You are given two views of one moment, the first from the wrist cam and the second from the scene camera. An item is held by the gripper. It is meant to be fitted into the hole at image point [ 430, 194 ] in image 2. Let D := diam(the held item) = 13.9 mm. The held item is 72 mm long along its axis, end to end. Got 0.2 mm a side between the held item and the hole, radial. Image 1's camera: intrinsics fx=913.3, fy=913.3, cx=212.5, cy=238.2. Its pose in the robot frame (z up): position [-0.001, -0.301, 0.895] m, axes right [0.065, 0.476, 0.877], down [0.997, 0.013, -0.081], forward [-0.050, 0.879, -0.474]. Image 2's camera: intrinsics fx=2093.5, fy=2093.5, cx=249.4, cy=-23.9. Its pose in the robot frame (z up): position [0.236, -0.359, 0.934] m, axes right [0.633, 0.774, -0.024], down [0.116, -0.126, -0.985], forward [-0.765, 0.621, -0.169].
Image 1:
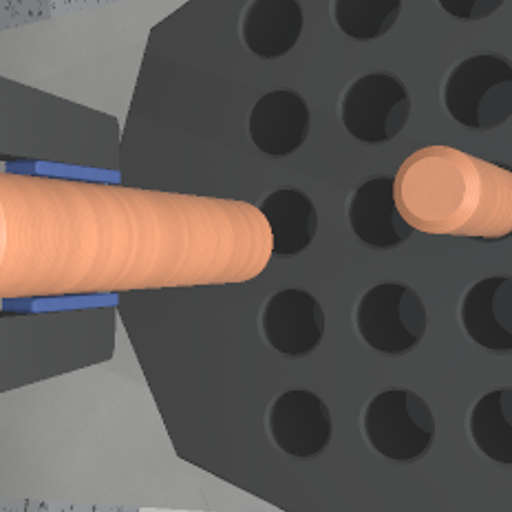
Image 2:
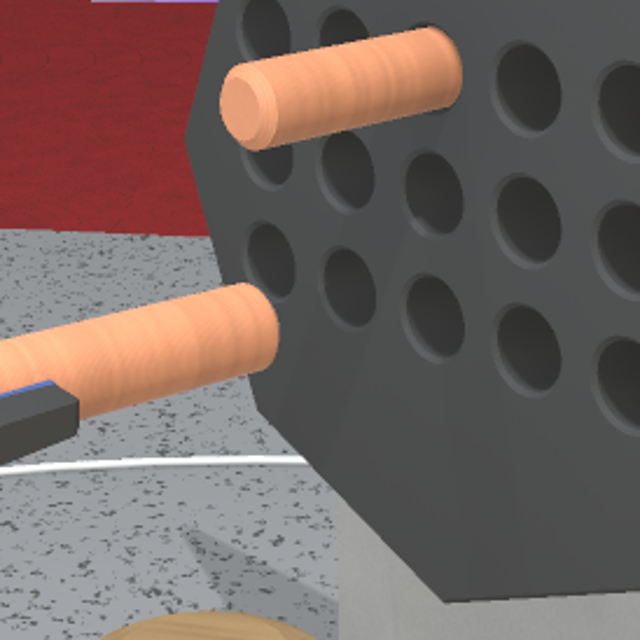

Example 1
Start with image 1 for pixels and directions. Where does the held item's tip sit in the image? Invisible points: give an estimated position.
(239, 241)

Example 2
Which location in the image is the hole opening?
(380, 212)

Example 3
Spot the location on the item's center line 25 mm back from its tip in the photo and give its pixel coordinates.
(168, 239)

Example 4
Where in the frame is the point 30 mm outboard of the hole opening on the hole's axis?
(327, 205)

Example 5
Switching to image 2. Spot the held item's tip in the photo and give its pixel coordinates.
(258, 324)

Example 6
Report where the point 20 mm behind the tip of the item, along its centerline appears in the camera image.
(156, 350)

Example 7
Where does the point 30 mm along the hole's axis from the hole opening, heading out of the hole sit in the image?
(296, 230)

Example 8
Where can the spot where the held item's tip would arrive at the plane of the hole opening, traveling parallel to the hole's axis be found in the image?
(454, 266)

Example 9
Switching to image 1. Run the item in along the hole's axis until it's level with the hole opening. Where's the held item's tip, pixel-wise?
(330, 243)

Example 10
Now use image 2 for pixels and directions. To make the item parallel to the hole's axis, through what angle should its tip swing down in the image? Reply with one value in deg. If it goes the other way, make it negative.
-1.7

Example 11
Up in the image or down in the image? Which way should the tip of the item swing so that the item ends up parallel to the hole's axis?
up

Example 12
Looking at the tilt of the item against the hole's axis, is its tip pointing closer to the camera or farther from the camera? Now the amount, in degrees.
0.8° farther

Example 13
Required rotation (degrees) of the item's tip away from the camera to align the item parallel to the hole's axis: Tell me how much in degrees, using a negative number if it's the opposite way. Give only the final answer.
-0.8

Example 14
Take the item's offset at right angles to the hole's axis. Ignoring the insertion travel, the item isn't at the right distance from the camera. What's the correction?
Move it farther from the camera.

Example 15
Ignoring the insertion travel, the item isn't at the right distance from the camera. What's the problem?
It's too close to the camera.

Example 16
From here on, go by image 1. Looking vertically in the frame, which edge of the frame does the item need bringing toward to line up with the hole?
The top edge

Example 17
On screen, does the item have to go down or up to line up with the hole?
Up
